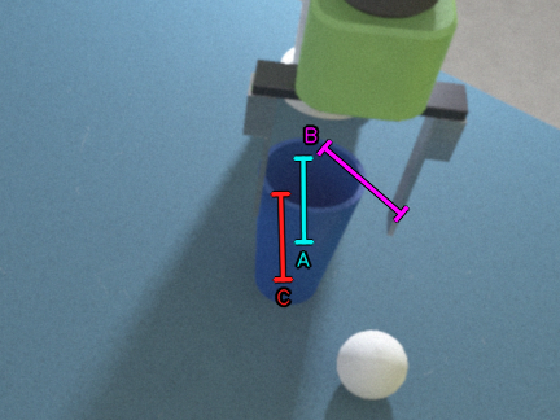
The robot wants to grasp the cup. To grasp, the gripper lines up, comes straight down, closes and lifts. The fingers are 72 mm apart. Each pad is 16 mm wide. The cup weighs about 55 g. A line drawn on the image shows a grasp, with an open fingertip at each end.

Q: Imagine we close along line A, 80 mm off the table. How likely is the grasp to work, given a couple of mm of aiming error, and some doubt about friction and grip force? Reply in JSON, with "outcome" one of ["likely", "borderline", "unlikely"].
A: {"outcome": "likely"}
